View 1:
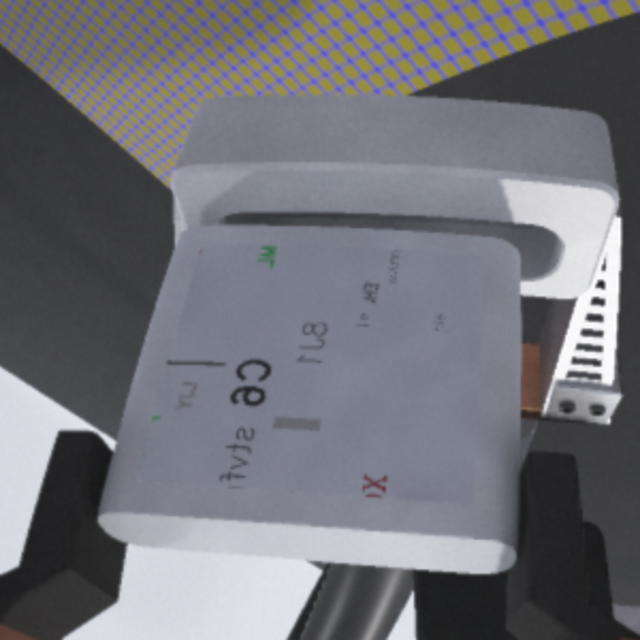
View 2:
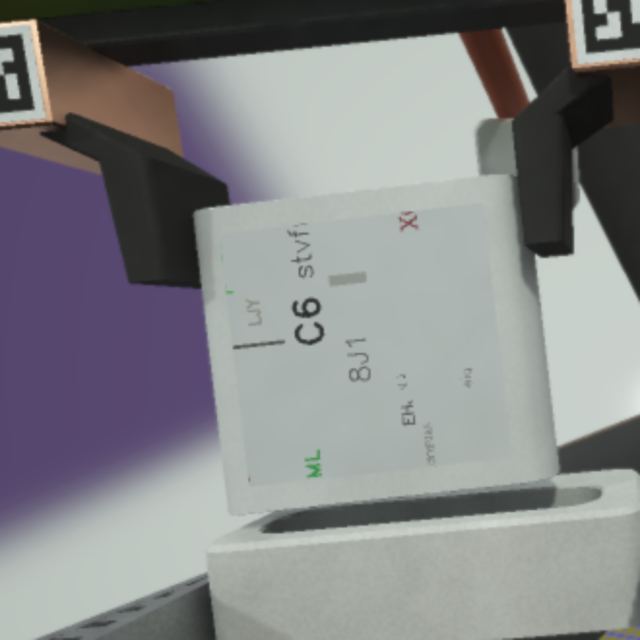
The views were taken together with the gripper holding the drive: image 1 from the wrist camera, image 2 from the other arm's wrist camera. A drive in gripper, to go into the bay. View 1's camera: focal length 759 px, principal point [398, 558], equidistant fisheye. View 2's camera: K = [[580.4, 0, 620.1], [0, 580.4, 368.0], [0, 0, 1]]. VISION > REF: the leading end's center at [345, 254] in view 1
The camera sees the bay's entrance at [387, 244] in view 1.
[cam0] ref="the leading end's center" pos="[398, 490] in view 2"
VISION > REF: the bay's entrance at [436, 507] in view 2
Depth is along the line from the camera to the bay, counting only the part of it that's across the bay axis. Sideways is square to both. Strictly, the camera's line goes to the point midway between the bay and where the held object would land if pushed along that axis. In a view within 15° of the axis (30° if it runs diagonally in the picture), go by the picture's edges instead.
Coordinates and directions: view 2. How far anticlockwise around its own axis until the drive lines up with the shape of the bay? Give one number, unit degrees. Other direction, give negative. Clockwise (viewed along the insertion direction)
0

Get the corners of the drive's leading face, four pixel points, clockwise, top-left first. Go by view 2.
[214, 518], [263, 499], [563, 466], [554, 480]

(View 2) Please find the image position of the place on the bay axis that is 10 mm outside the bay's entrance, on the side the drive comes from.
[430, 456]

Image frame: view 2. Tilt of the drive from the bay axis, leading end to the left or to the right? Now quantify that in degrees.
0°

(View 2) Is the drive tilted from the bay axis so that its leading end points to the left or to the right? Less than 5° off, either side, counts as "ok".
ok

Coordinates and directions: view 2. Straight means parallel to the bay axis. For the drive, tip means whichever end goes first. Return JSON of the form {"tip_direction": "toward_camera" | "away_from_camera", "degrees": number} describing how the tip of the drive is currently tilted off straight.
{"tip_direction": "toward_camera", "degrees": 2}

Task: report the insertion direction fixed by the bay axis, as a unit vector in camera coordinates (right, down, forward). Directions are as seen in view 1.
[0.07, -0.95, 0.31]

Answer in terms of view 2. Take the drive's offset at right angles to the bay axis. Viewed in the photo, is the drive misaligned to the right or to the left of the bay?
Left

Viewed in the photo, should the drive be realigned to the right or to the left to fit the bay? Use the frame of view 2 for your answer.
Right

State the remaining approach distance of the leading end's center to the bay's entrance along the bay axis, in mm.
3.6 mm

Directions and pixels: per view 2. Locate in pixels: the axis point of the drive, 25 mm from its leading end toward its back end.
[384, 363]

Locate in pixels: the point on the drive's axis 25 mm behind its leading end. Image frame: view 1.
[327, 364]

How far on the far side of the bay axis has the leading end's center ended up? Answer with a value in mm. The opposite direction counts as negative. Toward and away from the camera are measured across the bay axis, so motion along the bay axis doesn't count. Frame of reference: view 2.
+3.6

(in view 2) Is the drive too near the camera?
No

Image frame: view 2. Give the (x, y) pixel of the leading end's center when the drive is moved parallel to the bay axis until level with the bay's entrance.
[400, 509]

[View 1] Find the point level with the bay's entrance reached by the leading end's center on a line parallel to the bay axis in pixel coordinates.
[347, 239]

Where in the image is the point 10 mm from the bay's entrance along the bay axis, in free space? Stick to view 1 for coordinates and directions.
[383, 285]
